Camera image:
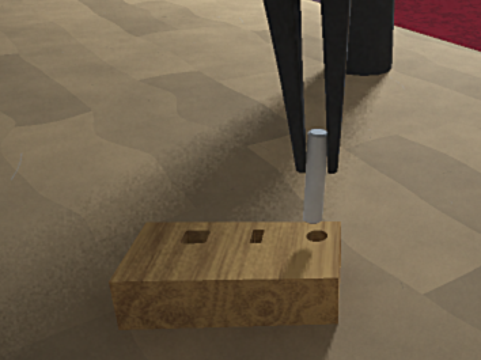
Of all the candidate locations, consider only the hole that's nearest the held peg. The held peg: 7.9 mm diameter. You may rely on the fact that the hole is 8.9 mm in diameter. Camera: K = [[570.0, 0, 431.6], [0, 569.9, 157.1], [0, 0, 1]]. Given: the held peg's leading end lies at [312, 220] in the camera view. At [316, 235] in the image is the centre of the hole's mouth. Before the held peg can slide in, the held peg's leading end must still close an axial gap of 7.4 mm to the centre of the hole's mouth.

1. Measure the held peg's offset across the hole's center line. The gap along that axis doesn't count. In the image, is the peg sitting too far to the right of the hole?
No
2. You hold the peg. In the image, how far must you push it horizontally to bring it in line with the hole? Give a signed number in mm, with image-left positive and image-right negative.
-1.6 mm
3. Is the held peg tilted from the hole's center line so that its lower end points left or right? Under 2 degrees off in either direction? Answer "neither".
Left
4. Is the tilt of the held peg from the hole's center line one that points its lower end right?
No
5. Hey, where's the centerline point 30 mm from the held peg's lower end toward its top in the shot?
[317, 152]
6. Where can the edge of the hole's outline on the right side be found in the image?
[327, 235]
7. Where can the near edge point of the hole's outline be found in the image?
[317, 241]
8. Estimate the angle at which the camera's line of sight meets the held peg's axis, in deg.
60.6 degrees
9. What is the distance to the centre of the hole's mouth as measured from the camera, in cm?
24.3 cm
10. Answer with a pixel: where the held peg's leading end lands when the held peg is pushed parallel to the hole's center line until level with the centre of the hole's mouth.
[313, 235]
